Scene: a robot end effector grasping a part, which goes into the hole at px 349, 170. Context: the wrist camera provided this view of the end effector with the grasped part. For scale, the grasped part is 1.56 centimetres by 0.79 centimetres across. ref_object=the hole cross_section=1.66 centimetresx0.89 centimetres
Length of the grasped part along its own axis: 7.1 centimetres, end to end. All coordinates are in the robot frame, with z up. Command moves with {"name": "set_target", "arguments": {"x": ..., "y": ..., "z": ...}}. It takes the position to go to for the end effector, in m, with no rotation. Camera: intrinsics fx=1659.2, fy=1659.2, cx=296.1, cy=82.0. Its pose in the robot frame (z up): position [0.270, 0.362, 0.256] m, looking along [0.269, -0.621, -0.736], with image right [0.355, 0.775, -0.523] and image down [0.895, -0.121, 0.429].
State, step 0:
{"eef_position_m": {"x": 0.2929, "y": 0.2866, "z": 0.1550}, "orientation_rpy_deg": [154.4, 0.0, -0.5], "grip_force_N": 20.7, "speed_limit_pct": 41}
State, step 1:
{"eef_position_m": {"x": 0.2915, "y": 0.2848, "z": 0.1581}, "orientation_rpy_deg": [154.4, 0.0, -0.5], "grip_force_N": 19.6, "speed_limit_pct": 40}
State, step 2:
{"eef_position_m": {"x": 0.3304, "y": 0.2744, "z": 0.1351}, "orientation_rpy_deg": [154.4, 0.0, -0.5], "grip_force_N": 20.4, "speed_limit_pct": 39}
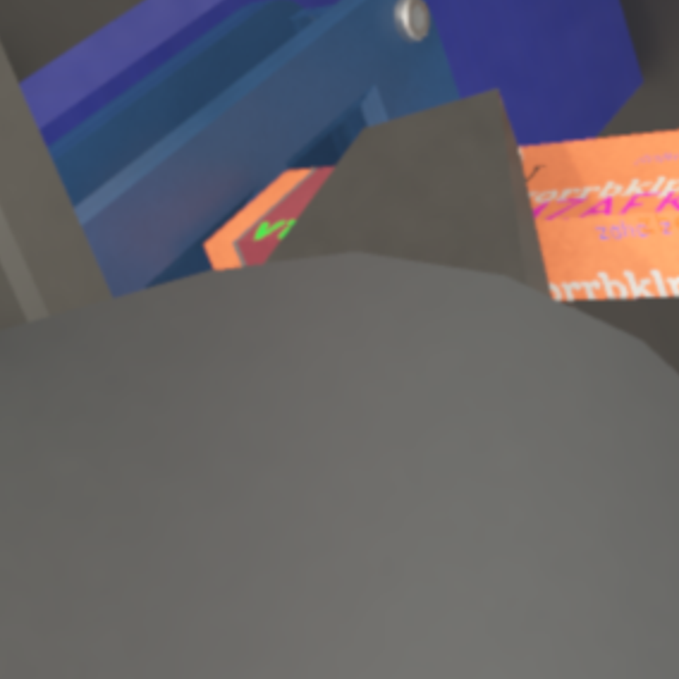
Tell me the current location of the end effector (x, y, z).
{"x": 0.3304, "y": 0.2744, "z": 0.1351}

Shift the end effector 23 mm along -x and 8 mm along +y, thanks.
{"name": "set_target", "arguments": {"x": 0.3074, "y": 0.2824, "z": 0.1351}}

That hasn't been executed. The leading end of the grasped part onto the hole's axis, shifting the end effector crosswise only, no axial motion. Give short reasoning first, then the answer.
Now at {"x": 0.3304, "y": 0.2744, "z": 0.1351}
Move by {"x": 0.0026, "y": -0.0001, "z": -0.0209}
x: 0.3304 + 0.0026 = 0.3330
y: 0.2744 - 0.0001 = 0.2743
z: 0.1351 - 0.0209 = 0.1142
=> {"name": "set_target", "arguments": {"x": 0.3330, "y": 0.2743, "z": 0.1142}}
